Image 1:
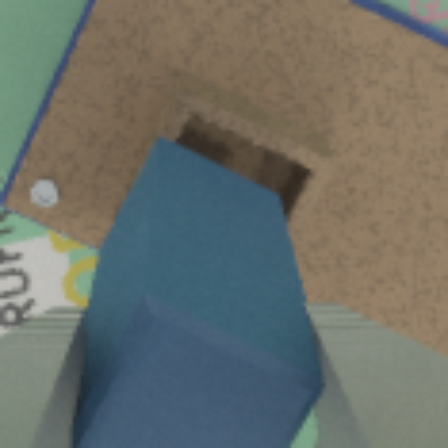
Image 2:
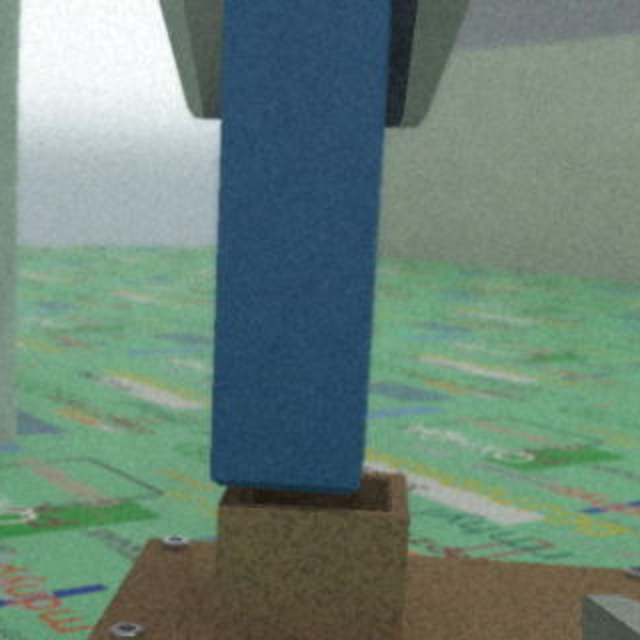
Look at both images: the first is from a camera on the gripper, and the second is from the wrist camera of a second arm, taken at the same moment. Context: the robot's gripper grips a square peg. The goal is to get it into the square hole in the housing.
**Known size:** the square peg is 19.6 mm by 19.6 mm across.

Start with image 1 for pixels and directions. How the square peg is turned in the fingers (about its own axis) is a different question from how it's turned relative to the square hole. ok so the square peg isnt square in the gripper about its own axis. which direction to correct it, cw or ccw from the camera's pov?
ccw
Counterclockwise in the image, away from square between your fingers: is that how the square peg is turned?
No
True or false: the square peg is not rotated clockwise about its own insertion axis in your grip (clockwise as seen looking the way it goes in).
False
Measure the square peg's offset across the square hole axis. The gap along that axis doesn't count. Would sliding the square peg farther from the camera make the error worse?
Yes
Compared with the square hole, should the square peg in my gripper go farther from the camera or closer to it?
It should go closer to the camera.
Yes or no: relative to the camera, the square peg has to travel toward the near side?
Yes
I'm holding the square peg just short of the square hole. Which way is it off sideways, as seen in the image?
Left.
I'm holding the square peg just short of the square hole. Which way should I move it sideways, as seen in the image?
Right.
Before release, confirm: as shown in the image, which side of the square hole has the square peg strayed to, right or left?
Left
